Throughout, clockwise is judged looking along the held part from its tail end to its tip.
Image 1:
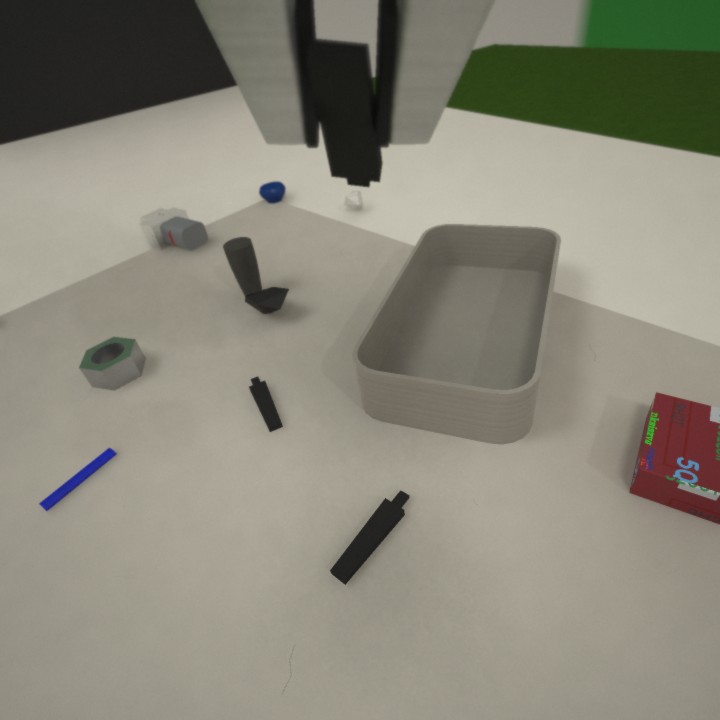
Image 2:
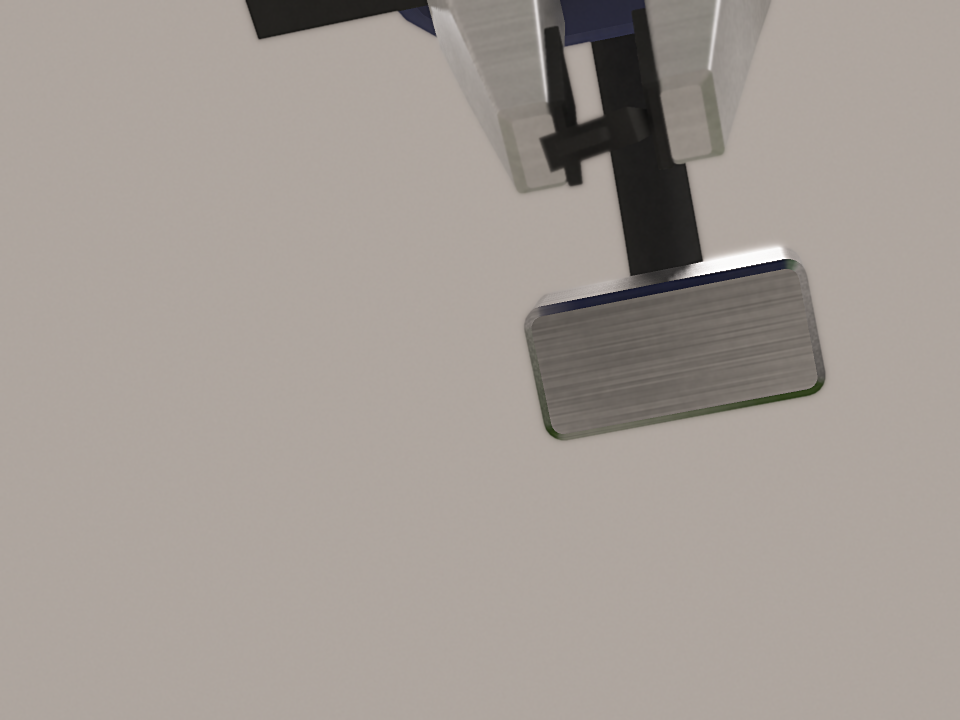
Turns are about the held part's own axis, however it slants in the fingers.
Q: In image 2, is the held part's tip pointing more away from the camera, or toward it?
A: Toward
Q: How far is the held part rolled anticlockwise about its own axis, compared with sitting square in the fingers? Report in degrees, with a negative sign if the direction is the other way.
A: -8
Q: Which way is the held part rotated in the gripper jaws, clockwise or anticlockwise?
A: Clockwise
